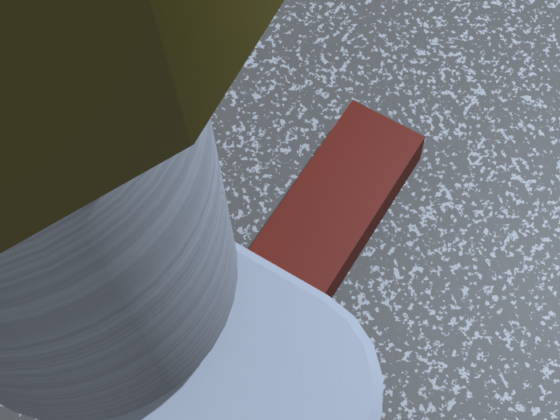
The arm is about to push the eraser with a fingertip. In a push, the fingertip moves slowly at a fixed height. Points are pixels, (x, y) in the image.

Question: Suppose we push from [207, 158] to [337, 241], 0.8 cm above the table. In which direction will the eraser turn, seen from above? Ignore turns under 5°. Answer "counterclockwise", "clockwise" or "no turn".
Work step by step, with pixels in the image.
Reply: In the image, it goes mostly right.
The center of mass is at [335, 207].
The push's line passes below the center of mass.
Pushing right, below the center of mass, turns it counterclockwise.
Answer: counterclockwise
